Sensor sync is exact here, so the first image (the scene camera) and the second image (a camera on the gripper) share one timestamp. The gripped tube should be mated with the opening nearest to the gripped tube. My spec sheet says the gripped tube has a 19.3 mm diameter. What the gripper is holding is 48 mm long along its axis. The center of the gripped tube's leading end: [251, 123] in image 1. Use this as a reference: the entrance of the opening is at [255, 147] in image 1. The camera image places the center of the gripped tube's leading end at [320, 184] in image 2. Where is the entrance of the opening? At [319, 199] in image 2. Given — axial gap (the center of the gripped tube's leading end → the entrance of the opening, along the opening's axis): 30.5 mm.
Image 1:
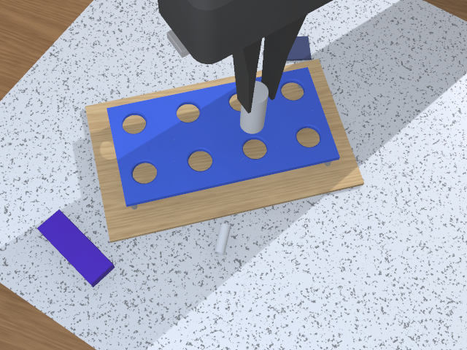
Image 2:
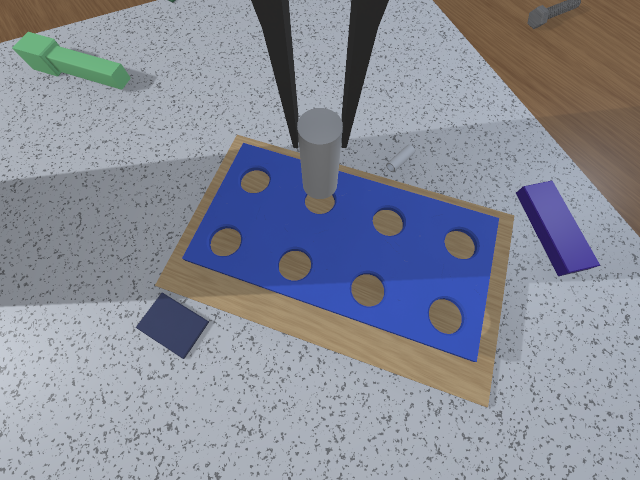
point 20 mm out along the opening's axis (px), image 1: [256, 136]
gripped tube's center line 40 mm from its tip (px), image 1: [254, 97]
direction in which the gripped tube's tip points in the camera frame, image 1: [-0.02, 0.41, 0.91]
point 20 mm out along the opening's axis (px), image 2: [319, 183]
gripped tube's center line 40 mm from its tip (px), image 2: [320, 138]
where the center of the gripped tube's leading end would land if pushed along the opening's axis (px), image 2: [320, 209]
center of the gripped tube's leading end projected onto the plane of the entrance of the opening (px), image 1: [250, 141]
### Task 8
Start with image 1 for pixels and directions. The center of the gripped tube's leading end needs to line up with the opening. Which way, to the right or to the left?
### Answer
right
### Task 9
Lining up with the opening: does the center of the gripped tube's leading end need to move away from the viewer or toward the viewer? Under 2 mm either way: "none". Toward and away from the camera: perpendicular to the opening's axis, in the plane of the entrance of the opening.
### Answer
toward
